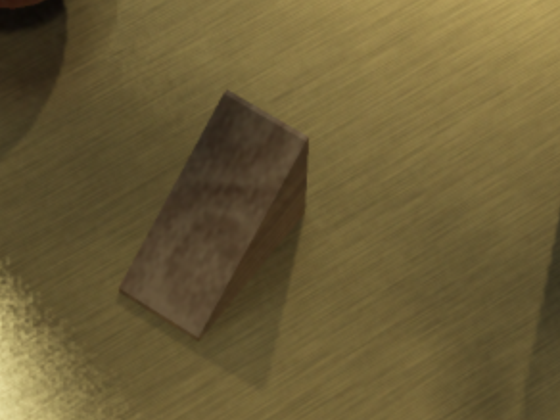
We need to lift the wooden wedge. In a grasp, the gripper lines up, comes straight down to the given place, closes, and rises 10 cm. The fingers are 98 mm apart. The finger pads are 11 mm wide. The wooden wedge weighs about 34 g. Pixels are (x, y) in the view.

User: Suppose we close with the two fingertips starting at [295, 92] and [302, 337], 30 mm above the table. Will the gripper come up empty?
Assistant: Yes.
